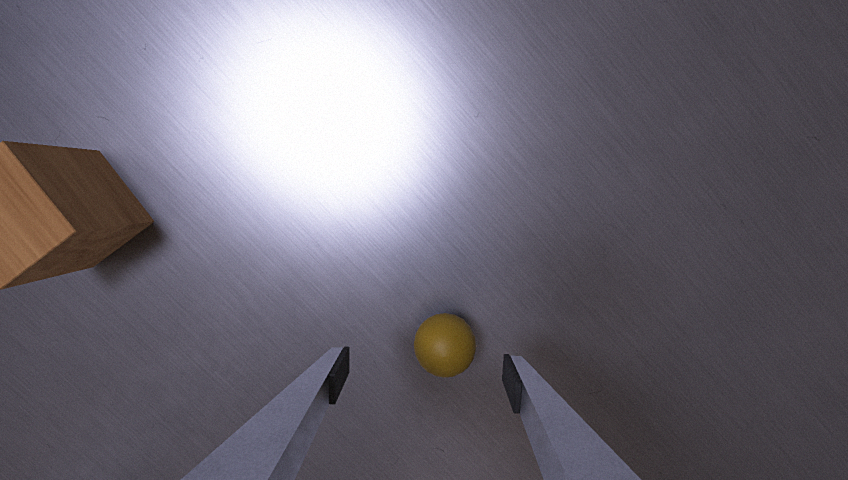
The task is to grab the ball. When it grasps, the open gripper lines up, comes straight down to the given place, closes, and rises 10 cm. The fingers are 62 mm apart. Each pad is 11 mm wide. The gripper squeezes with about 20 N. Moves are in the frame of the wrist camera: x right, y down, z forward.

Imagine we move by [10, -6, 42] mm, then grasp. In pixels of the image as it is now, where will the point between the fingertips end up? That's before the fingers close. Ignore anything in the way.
[445, 324]

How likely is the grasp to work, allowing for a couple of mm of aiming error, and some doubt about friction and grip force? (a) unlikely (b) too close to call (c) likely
a

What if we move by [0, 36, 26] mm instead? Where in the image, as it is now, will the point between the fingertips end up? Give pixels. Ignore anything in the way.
[425, 421]

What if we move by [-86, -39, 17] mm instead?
[235, 264]

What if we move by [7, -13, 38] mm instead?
[439, 313]

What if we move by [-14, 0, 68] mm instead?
[400, 324]
